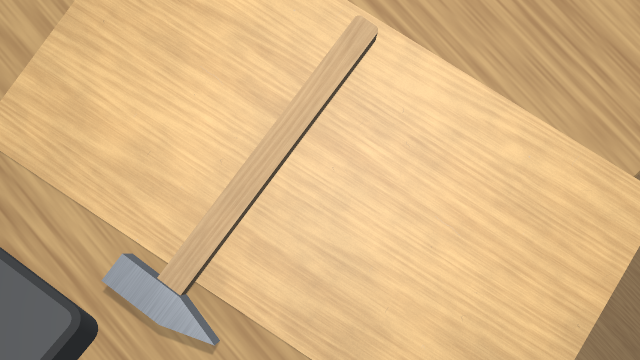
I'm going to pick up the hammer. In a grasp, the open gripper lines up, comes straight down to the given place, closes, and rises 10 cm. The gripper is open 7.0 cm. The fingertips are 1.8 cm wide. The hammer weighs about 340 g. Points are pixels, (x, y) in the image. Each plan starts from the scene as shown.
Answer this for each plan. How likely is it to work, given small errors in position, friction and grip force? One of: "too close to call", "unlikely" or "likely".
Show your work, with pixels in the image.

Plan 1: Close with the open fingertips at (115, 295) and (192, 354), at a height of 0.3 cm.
Way in: a finger hits the hammer at (113, 286).
Answer: unlikely

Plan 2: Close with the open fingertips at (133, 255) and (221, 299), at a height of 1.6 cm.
Way in: a finger hits the hammer at (124, 266).
Answer: unlikely
